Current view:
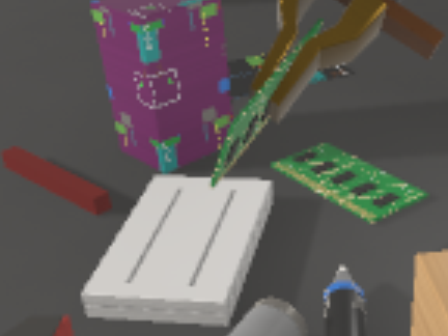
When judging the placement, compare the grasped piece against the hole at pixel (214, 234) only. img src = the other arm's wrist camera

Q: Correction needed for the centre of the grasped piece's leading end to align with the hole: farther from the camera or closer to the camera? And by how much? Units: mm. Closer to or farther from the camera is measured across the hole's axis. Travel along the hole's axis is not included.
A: Hard to tell from this view: somewhere between 24.0 mm closer and 14.0 mm closer. I'd look again from closer, or from another side.
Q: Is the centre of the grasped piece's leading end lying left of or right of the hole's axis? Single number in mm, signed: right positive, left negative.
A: 20.5
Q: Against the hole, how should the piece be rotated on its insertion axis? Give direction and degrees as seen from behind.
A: Anticlockwise 15°
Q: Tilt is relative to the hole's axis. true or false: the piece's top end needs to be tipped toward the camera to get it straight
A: false
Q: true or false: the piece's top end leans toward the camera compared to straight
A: true
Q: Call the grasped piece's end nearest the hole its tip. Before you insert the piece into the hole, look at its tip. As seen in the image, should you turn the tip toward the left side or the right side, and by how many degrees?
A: The right side, 17 degrees
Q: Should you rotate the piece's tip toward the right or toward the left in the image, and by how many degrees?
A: Toward the right, 17°
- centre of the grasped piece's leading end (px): (255, 133)
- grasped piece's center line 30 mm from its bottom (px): (276, 77)
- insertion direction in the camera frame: [0.03, 0.77, 0.64]
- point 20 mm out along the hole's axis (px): (208, 189)
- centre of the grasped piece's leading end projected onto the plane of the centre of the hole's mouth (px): (261, 203)
